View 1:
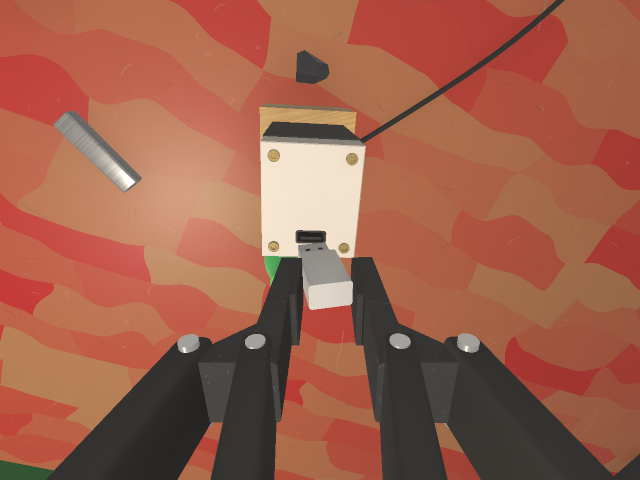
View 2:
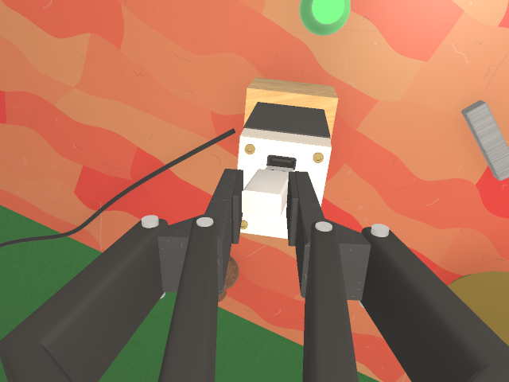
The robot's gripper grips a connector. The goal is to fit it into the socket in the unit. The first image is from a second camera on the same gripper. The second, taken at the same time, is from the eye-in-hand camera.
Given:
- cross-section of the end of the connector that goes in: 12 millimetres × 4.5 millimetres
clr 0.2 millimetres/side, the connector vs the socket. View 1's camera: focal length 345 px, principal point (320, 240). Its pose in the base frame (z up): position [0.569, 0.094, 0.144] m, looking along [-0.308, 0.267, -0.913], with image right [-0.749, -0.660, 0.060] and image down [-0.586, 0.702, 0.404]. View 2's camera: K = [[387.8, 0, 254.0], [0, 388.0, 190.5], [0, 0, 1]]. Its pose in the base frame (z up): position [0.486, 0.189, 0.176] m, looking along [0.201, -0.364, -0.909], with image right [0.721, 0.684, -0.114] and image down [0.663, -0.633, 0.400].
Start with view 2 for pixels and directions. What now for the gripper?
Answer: Swing the connector's back end 8 deg right, pivoting on its tip. Roll it 4 deg clockwise, as seen from its back end. Then push it straight in.
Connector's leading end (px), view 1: (311, 248)
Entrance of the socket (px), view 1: (310, 237)
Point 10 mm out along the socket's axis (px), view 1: (311, 246)
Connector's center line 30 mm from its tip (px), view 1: (326, 284)
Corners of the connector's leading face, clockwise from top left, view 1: (297, 244), (325, 242), (325, 251), (298, 254)
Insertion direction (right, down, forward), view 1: [-0.06, -0.40, 0.91]
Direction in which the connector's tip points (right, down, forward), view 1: [-0.19, -0.41, 0.89]
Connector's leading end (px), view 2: (279, 171)
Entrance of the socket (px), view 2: (281, 162)
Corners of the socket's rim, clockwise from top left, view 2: (269, 156), (294, 159), (293, 168), (268, 165)
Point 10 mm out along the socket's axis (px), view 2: (280, 169)
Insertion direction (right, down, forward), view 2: [0.11, -0.40, 0.91]
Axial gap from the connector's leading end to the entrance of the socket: 12 mm
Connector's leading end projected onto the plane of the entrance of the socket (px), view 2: (281, 162)
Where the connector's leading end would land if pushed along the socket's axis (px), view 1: (310, 237)
